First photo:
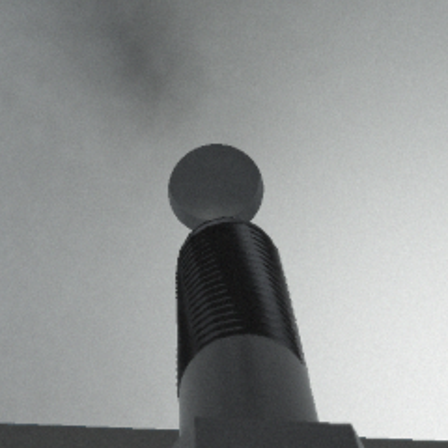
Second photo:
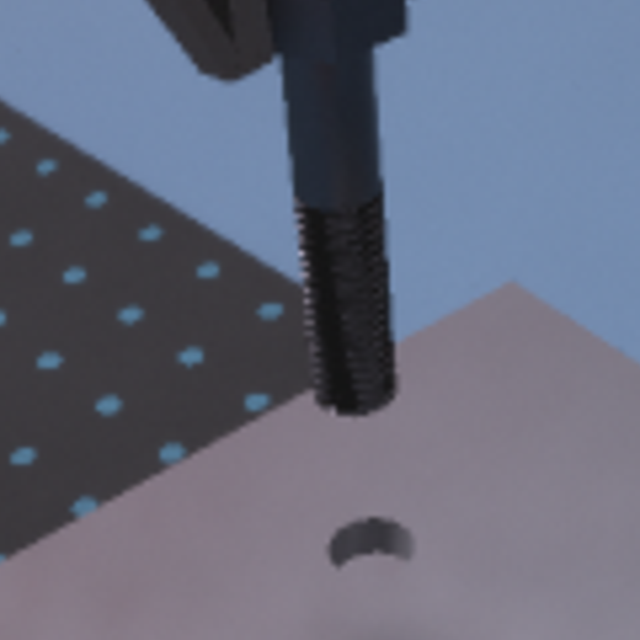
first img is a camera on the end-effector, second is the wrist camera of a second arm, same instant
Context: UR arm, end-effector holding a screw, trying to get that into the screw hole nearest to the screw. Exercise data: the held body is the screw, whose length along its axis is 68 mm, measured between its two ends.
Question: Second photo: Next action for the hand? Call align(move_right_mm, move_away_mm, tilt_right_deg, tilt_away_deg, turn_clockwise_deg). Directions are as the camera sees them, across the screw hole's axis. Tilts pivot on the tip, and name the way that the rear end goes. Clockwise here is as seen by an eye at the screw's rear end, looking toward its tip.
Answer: align(0.2, 0.1, 0, 0, 0)
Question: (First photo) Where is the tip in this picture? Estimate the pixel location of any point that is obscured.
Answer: (228, 265)
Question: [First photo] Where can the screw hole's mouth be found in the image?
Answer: (215, 190)
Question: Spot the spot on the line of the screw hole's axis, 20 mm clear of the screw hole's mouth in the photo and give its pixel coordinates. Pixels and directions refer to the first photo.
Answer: (222, 237)
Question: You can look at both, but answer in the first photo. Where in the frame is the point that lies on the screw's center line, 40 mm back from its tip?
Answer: (248, 424)
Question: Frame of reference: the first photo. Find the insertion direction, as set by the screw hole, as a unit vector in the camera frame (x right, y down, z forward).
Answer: [-0.01, -0.35, 0.94]
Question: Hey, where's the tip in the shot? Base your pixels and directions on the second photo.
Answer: (355, 392)
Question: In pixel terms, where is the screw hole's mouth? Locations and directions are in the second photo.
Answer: (371, 547)
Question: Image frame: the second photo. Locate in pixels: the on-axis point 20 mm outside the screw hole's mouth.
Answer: (361, 446)
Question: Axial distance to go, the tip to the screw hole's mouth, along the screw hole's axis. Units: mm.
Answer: 30.0 mm
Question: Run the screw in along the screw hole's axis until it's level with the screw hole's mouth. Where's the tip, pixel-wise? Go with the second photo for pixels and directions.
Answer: (370, 548)
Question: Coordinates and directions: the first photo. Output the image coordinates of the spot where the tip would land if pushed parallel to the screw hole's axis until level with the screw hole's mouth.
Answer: (217, 191)
